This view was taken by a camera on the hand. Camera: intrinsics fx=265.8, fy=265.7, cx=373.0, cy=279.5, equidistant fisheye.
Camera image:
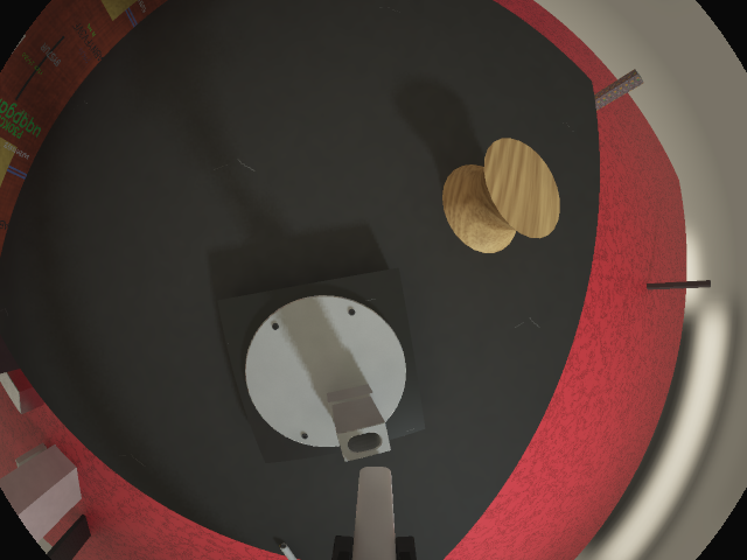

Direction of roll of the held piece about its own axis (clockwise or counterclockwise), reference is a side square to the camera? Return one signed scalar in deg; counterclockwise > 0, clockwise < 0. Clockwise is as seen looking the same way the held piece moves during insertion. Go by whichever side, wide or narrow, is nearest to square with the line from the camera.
0
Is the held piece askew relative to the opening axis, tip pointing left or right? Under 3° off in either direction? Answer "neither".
right
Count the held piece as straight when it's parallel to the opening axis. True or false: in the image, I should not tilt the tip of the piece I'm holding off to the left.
False
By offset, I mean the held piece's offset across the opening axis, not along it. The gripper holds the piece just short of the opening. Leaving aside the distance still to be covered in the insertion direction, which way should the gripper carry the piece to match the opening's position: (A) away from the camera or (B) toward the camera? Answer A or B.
B
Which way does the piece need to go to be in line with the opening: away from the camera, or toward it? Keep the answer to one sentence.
It needs to go toward the camera.
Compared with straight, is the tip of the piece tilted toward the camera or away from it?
The tip is tilted 3° toward the camera.
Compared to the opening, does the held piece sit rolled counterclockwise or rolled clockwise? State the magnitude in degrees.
clockwise, 10°
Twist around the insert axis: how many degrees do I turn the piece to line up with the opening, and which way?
10°, counterclockwise
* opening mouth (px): [364, 443]
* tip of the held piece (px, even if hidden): [375, 472]
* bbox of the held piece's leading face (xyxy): [361, 466, 389, 477]
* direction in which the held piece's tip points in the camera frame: [0.01, -0.06, 1.00]
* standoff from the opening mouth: 4 mm
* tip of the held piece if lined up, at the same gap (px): [366, 446]
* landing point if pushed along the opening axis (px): [373, 468]
